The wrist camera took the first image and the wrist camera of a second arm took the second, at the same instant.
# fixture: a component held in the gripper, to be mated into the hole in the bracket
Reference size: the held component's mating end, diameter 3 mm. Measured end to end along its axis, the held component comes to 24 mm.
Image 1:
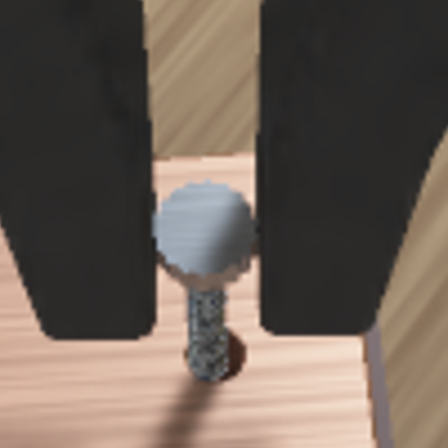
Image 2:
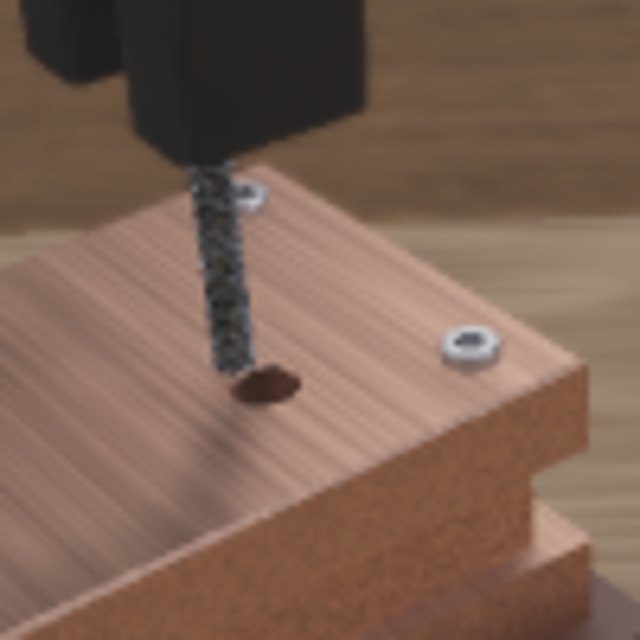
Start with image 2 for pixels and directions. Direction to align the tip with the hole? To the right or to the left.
Right
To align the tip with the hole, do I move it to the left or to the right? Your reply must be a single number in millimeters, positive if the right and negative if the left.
1.8
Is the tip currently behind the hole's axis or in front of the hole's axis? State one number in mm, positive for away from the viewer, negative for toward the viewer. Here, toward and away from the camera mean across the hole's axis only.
-0.2
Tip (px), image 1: [207, 364]
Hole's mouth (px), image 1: [215, 354]
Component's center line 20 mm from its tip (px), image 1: [205, 252]
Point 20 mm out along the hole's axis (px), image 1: [214, 242]
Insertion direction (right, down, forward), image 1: [0.00, 0.46, 0.89]
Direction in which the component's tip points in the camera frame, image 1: [0.00, 0.46, 0.89]
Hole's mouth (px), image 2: [265, 385]
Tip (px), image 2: [234, 365]
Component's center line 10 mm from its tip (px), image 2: [218, 233]
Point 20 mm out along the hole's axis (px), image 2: [234, 117]
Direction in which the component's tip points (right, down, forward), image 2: [0.05, 0.79, 0.61]
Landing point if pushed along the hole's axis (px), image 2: [238, 390]
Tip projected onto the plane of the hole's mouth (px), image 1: [208, 374]
